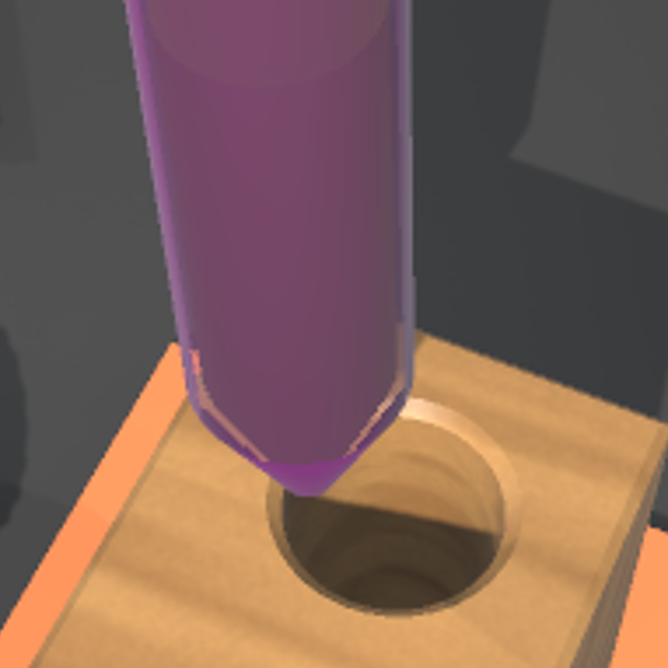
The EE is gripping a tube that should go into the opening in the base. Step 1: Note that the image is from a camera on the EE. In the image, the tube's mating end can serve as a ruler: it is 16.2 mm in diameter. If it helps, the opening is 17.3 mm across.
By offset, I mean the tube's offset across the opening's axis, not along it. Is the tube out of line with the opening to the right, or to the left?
left

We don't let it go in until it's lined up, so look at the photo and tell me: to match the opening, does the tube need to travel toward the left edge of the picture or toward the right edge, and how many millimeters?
Toward the right edge, 7 mm

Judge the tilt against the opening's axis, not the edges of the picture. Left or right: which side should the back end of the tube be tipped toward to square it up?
Right
